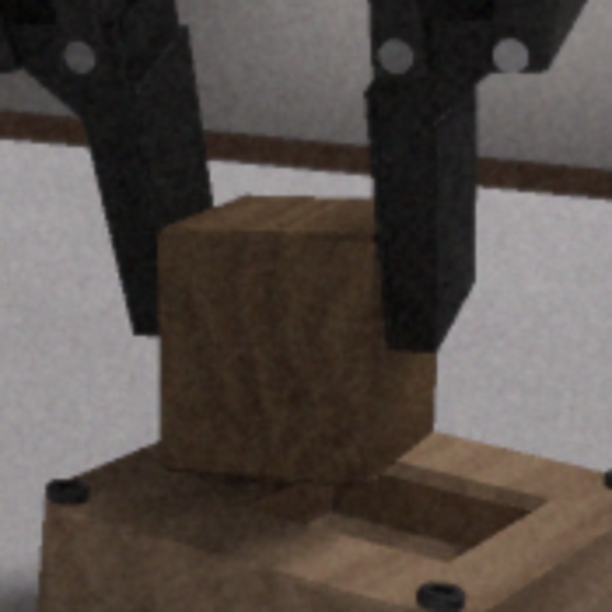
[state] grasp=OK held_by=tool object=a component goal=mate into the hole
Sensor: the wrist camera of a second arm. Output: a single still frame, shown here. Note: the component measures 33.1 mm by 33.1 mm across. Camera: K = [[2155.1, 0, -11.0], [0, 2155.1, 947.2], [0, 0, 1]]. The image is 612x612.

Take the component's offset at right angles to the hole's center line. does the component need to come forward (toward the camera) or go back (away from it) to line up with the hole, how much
forward, 7 mm
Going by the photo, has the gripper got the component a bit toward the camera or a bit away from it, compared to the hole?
A bit away from the camera, 7 mm.
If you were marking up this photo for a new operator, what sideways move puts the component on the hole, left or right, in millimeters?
Right, 14 mm
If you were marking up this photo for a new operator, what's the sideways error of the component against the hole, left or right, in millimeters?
Left, 14 mm
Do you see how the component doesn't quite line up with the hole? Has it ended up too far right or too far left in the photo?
It's ended up too far left.
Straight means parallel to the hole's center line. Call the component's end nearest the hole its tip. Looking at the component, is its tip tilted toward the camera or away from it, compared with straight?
toward
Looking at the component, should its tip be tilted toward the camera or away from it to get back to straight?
away
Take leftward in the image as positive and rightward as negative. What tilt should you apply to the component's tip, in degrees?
6°
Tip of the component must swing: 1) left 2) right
1
